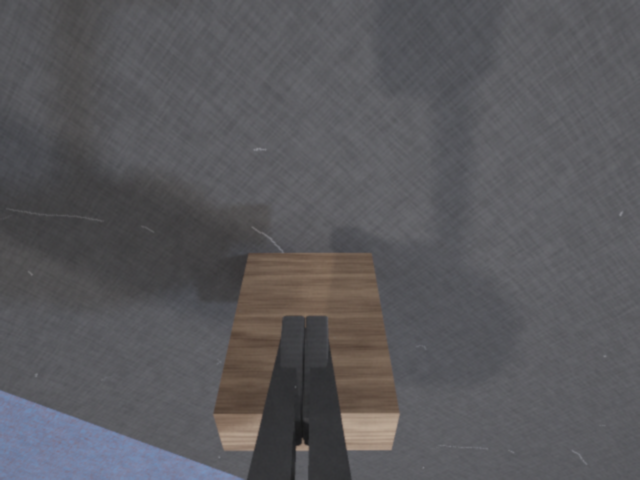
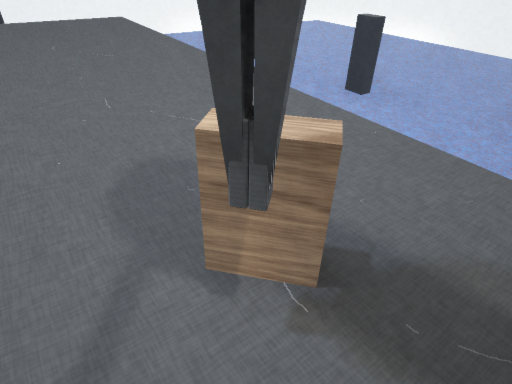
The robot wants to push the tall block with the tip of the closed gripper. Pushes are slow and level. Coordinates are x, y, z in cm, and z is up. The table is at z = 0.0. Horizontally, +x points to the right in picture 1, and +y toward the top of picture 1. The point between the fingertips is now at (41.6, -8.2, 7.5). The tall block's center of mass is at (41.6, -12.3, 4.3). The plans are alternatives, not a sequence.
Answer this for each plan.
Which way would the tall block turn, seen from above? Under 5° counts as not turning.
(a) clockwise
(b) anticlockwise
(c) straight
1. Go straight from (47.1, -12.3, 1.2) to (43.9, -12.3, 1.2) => c
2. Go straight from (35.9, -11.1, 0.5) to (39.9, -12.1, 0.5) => c
